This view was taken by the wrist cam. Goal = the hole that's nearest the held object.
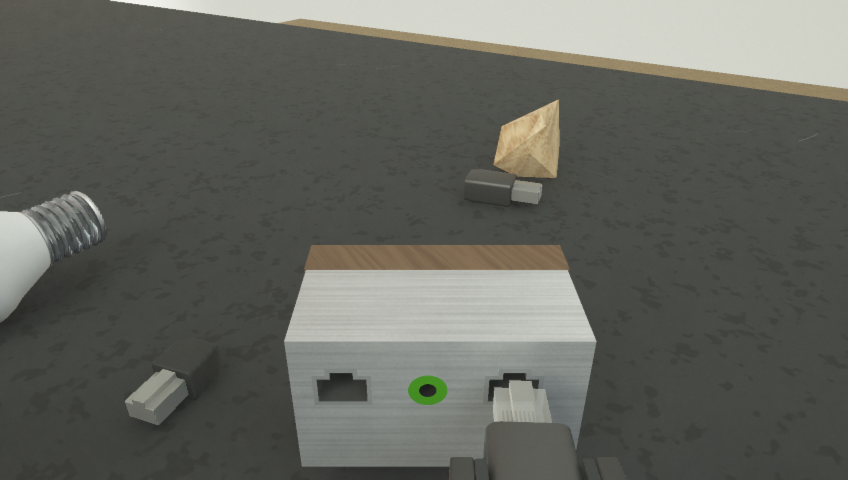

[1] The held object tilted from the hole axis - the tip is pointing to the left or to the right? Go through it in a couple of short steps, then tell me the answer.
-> Tip at x=518, y=398
20 mm back along its center line: x=528, y=465
If it were straight, that would be at x=532, y=469
The difference has a component of 3.1 px to the left
At about 4.93 px/mm, that's 3.1 / 4.93 = 0.6 mm
Its back end leans asin(0.6 / 20) = 2° that way, so its tip points to the right
So: right
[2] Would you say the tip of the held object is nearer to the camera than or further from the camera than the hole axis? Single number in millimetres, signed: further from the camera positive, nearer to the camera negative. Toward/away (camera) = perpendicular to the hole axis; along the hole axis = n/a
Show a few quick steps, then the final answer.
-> Tip at x=518, y=398, hole at x=513, y=390
Gap along the axis ≈ 7.9 mm
Pushed straight in, it lands at x=513, y=375
Its miss has a component of 14.6 px nearer to the camera
Scale that way ≈ 3.03 px/mm
Offset = 14.6 / 3.03 = 4.8 mm
So: -4.8
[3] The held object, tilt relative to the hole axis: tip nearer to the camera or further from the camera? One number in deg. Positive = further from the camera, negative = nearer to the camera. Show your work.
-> Tip at x=518, y=398
20 mm back along its center line: x=528, y=465
If it were straight, that would be at x=532, y=469
The difference has a component of 4.5 px nearer to the camera
At about 3.32 px/mm, that's 4.5 / 3.32 = 1.4 mm
Its back end leans asin(1.4 / 20) = 4° that way, so its tip points further from the camera
So: 4
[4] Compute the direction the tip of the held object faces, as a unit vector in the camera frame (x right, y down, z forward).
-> [0.05, -0.44, 0.90]
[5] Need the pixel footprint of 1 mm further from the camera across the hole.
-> 3.0
